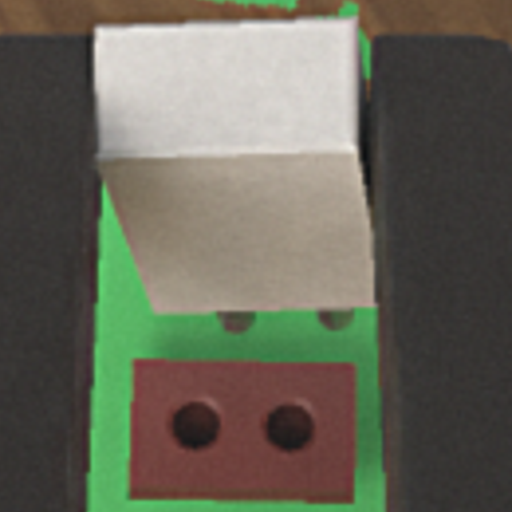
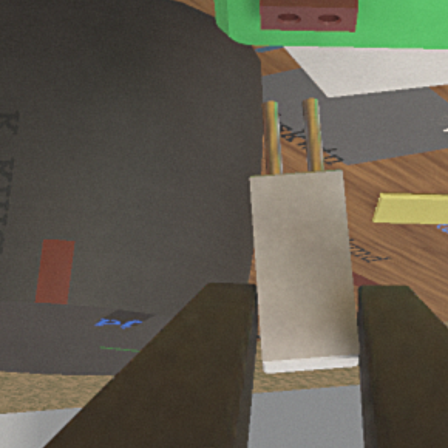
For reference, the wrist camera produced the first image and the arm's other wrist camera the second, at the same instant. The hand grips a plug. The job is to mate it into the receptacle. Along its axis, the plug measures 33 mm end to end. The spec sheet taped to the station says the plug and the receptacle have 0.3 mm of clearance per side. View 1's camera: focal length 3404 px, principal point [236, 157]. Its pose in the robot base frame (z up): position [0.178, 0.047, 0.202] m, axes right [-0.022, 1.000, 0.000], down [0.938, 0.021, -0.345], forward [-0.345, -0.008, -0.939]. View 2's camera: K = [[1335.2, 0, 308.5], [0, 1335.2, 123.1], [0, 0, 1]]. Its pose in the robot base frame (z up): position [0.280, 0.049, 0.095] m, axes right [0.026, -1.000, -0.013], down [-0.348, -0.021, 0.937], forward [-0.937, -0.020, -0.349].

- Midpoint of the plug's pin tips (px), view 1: [286, 313]
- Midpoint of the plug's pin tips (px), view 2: [289, 102]
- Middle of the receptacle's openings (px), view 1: [243, 424]
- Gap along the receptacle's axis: 10.1 mm
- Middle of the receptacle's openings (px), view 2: [308, 19]
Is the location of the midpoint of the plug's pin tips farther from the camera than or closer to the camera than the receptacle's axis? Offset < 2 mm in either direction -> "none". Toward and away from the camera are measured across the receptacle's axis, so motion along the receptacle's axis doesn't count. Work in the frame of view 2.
Farther
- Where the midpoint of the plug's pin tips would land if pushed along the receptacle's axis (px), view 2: [291, 29]
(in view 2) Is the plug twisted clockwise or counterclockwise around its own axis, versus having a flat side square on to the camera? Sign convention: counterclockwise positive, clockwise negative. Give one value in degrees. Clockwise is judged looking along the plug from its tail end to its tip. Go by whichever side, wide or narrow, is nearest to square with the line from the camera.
-1
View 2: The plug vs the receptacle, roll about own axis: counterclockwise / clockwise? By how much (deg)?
Counterclockwise, 1°
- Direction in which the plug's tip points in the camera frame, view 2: [-0.08, -0.93, 0.35]
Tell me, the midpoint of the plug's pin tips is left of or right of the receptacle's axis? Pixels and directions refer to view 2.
Left
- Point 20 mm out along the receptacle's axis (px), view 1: [243, 311]
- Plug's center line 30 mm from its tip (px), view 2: [309, 340]
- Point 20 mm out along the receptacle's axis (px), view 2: [306, 170]
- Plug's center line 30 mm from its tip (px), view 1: [230, 109]
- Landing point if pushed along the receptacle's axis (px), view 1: [283, 369]
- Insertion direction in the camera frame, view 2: [0.01, -0.94, 0.35]
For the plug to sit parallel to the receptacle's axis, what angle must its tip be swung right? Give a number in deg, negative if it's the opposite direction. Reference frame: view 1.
-5
